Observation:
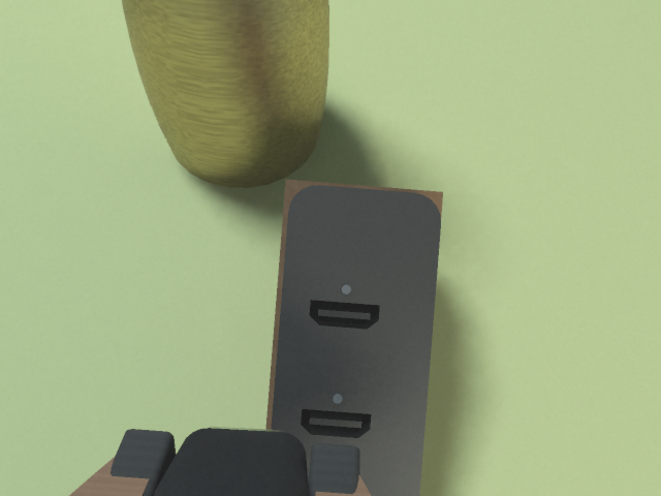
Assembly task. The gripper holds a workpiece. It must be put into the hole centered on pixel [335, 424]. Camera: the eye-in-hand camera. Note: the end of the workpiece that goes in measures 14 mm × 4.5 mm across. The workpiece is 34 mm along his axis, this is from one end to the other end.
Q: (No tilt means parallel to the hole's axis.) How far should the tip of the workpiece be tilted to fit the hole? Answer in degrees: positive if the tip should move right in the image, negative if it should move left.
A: +3.7°

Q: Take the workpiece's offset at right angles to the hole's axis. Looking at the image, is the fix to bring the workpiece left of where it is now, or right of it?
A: The fix is to bring it right.

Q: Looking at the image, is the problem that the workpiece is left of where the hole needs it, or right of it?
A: It's left of it.
